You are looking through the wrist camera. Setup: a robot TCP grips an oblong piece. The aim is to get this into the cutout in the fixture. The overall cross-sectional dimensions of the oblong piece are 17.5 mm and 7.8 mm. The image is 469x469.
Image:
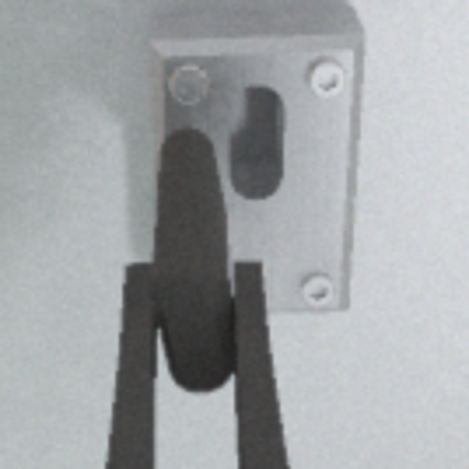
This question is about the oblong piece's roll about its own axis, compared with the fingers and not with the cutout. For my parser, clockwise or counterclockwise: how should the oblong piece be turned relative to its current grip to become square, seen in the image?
clockwise
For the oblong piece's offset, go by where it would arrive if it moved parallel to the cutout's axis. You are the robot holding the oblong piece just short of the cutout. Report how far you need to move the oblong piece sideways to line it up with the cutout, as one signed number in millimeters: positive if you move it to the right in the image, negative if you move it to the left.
+9.6 mm
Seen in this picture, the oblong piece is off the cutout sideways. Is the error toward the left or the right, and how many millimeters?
Toward the left, 9.6 mm
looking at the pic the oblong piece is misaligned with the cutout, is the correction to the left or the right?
to the right
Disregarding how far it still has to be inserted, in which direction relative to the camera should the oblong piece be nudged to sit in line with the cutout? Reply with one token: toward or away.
toward
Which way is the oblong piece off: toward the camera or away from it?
Away from the camera, 1.5 mm.
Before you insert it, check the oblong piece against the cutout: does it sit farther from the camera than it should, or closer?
Farther
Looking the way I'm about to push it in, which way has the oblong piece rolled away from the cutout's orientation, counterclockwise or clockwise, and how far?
Counterclockwise, 10°.
